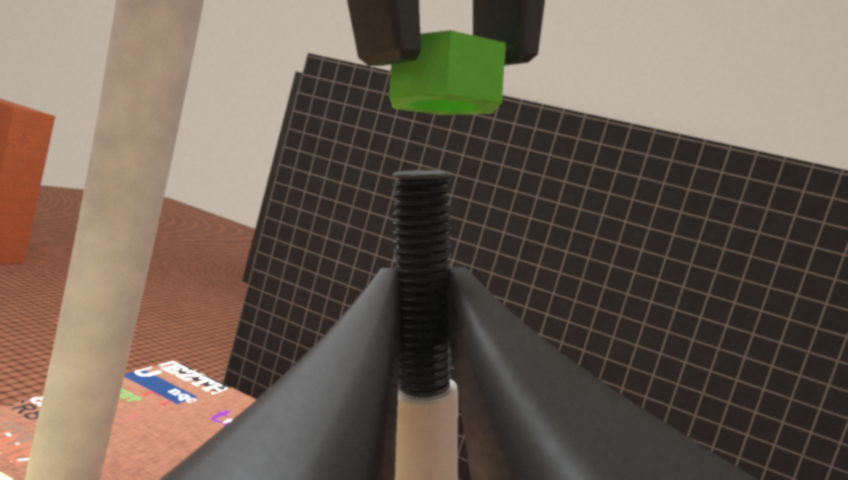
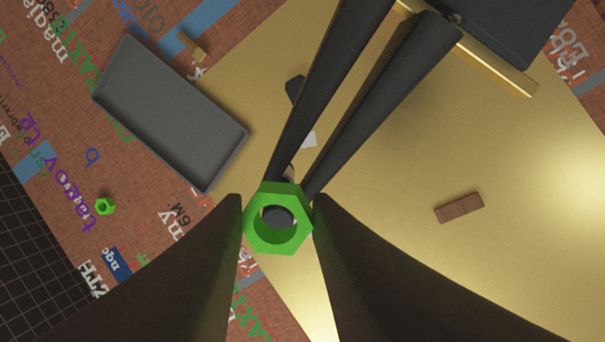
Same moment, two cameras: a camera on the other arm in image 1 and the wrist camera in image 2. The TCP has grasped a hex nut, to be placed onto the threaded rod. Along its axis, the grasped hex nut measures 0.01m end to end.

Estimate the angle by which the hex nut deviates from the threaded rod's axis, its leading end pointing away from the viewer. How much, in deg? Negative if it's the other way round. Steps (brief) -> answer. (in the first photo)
Leading end at [444, 106]
10 mm back along its center line: [447, 49]
If it were straight, that would be at [444, 48]
The difference has a component of 1.0 px away from the viewer
At about 0.85 px/mm, that's 1.0 / 0.85 = 1.2 mm
Its back end leans asin(1.2 / 10) = 7° that way, so its leading end points toward the viewer
So: -7
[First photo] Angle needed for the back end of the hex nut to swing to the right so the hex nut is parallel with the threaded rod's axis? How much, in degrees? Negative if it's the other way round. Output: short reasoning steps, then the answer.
Leading end at [444, 106]
10 mm back along its center line: [447, 49]
If it were straight, that would be at [444, 48]
The difference has a component of 3.3 px to the right
At about 5.62 px/mm, that's 3.3 / 5.62 = 0.6 mm
Its back end leans asin(0.6 / 10) = 3° that way, so its leading end points to the left
So: -3
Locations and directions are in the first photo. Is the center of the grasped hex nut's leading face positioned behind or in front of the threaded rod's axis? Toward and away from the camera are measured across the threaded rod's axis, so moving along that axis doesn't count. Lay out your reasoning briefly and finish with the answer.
The first photo: leading end at [444, 106], threaded rod at [421, 172]
The second photo: leading end at [279, 211], threaded rod at [277, 224]
Let g be the gap along the axis, d the offset away from the first photo's camera, and s the offset to the right in the first photo
s ≈ 4.3 mm
In the first photo it looks 11.8 mm out along the axis: 1.0 g + 0.07 d = 11.8
In the second photo it looks -4.2 mm out along the axis: 0.37 g + 0.8 d - 0.47 s = -4.2
Solving: g = 12.4 mm, d = -8.5 mm
So: In front
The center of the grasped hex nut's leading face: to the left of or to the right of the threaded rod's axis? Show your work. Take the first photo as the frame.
Leading end at [444, 106], threaded rod at [421, 172]
Gap along the axis ≈ 12.4 mm
Pushed straight on, it lands at [444, 175]
Its miss has a component of 22.5 px to the right
Scale that way ≈ 5.2 px/mm
Offset = 22.5 / 5.2 = 4.3 mm
So: Right
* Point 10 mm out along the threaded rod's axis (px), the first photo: [421, 121]
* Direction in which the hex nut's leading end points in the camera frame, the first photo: [-0.05, 1.00, 0.08]
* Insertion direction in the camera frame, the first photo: [0.01, 0.98, 0.19]
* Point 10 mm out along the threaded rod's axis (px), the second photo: [276, 235]
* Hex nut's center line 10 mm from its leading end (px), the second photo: [275, 224]
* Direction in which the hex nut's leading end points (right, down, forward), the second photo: [0.07, -0.30, 0.95]
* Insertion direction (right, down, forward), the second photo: [-0.04, -0.24, 0.97]
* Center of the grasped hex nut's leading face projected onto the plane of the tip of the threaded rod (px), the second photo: [280, 198]
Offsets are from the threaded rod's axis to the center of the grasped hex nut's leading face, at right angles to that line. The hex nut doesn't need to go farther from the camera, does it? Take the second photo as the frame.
Yes, it does.
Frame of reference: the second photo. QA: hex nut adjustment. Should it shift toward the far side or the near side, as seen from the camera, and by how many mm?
Far side, 9.4 mm
